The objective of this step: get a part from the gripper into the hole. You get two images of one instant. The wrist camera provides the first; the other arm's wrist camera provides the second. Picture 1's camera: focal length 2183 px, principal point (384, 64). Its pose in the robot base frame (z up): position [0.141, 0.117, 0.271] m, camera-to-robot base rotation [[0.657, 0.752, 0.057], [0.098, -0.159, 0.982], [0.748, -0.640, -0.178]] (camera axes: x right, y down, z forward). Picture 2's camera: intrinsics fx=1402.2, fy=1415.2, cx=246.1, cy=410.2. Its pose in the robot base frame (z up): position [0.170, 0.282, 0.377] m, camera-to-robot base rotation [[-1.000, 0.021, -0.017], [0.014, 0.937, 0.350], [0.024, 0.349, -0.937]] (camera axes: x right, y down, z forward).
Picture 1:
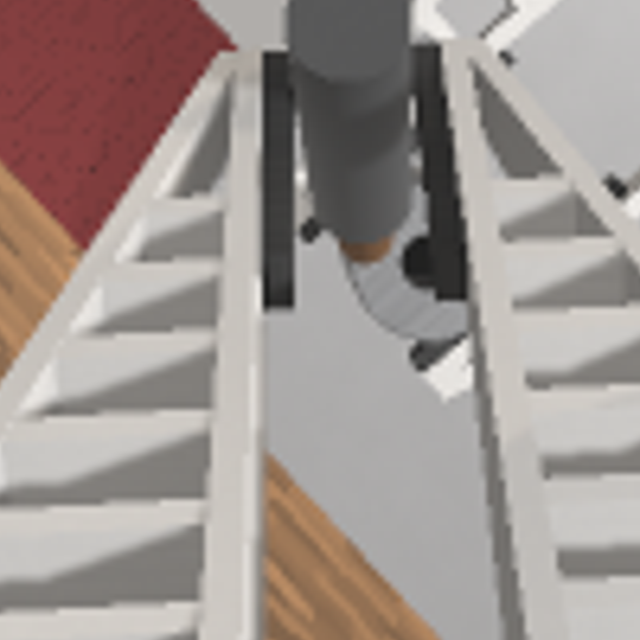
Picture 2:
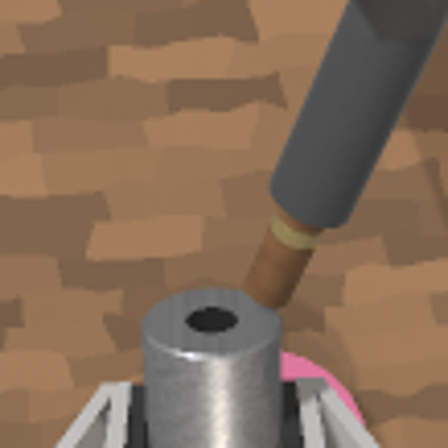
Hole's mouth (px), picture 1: (430, 262)
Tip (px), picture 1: (365, 237)
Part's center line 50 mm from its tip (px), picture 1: (350, 50)
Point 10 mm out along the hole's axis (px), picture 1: (439, 273)
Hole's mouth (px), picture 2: (211, 320)
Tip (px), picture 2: (266, 292)
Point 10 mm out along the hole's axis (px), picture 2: (209, 240)
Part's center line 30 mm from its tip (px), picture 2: (367, 74)
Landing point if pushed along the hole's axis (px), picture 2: (266, 305)
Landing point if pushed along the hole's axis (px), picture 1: (364, 235)
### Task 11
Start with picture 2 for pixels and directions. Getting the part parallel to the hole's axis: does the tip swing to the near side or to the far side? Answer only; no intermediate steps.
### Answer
Near side
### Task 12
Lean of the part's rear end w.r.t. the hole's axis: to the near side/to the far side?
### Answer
Near side
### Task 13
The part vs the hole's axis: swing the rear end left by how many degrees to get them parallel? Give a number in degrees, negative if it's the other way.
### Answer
20
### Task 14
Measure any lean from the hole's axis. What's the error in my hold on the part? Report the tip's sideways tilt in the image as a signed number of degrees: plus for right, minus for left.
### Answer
-20°
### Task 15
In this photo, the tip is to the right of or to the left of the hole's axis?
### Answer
Right
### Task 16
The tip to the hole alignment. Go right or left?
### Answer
Left
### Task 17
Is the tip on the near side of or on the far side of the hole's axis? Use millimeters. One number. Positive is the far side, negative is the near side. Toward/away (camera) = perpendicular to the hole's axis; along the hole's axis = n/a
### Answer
3
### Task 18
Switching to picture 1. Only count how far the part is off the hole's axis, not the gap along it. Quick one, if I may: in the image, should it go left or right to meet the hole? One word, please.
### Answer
right
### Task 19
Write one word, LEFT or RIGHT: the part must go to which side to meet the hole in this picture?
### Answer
RIGHT
